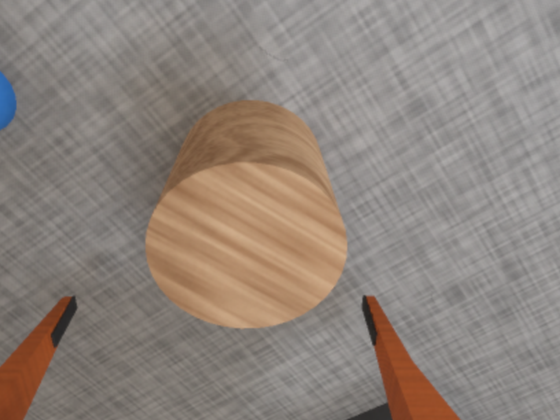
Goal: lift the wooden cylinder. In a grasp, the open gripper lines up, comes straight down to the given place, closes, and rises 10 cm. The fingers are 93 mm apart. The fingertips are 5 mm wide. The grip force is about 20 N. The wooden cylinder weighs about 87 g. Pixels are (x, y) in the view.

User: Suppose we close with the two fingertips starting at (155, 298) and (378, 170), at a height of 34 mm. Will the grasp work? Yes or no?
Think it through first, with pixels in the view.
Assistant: Way in: clear.
The fingers overlap it by 21 mm from their tips.
Width at the pads: 55 mm
Once gripped, the pads press on it about 15° from head-on.
Weight: about 87 g
Center of mass: (249, 202), 10 mm horizontally from the middle of where it's gripped
The pads can hold that.
Answer: Yes
